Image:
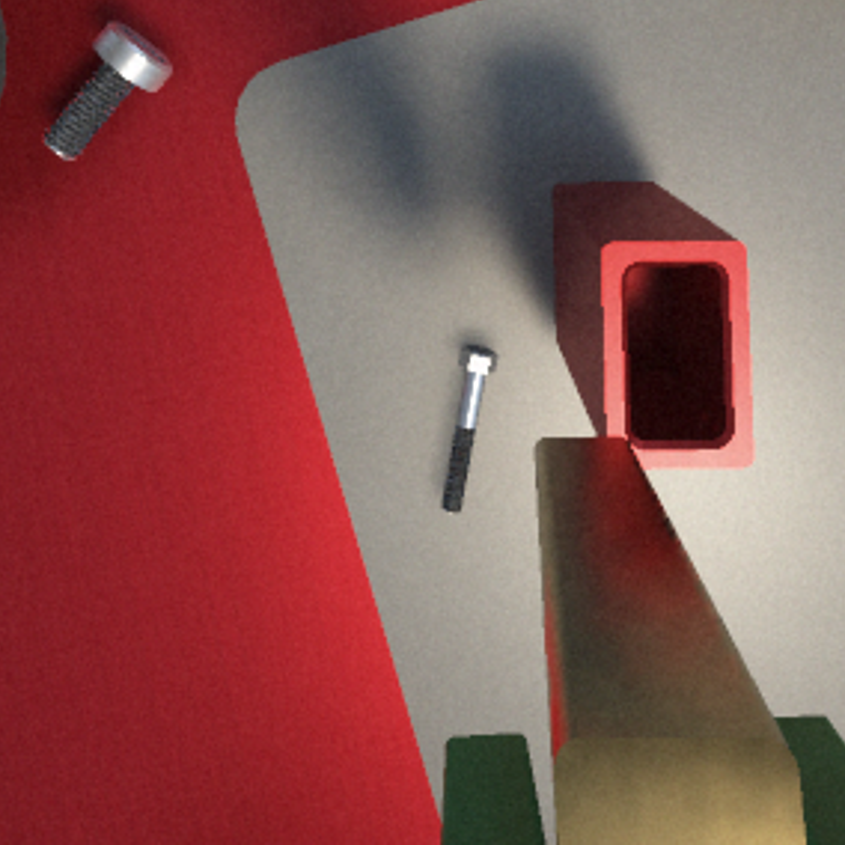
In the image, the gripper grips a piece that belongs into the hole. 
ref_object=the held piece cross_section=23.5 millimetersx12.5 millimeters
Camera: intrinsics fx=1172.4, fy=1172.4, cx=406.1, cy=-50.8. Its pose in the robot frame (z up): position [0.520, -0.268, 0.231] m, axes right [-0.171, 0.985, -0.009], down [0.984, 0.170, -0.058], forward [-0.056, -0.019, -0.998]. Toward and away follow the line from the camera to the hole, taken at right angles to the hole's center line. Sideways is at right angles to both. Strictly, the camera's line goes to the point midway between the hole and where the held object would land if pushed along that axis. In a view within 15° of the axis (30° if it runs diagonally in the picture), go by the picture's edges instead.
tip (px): [588, 535]
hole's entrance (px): [677, 354]
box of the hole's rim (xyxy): [627, 266, 728, 443]
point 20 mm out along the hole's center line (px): [713, 400]
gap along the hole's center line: 16.1 mm
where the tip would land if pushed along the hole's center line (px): [571, 485]

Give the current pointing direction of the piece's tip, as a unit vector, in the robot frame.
[0.16, 0.12, -0.98]

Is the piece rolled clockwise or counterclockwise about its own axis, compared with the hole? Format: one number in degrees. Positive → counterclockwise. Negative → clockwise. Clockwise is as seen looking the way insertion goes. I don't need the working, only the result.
1

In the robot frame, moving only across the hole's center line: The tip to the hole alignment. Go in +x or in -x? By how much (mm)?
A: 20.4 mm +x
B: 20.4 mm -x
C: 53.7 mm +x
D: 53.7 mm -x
B

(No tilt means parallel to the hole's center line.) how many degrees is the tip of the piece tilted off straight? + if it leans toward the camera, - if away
-11°

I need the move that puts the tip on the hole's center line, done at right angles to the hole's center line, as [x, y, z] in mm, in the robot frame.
[-20.4, 11.8, 0.0]

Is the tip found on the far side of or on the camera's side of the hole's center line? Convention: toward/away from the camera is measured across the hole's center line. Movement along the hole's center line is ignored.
far side

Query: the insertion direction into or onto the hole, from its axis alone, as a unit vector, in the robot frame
[0.00, 0.00, -1.00]
